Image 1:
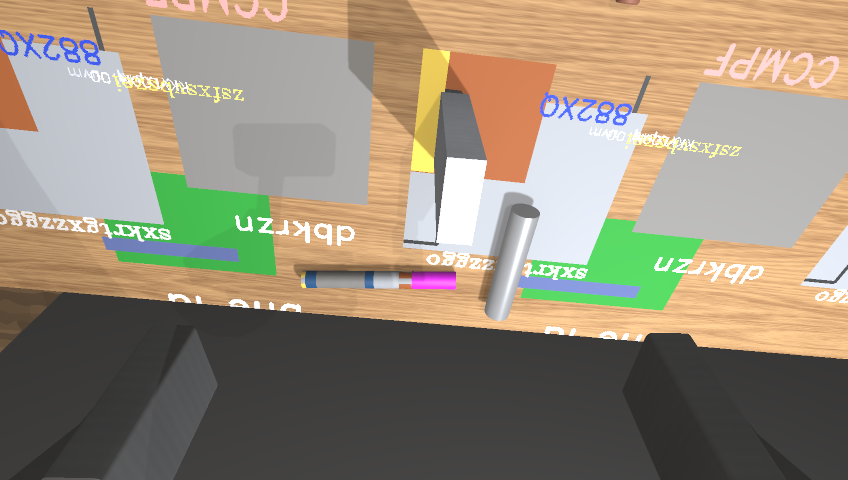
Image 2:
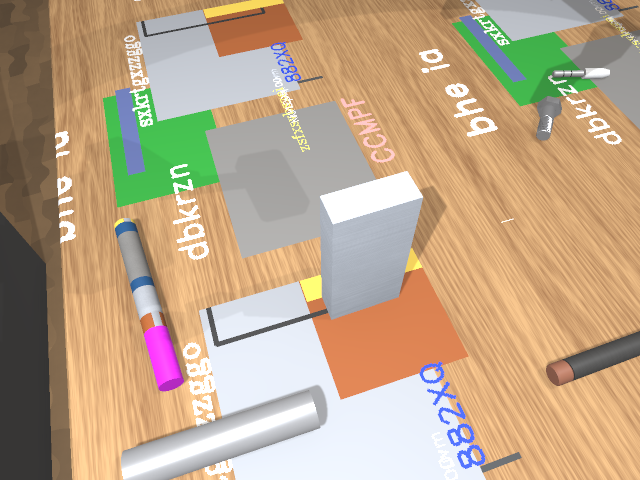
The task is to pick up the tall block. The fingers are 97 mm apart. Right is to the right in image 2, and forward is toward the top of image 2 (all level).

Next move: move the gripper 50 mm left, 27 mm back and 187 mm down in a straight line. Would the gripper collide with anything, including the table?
No.
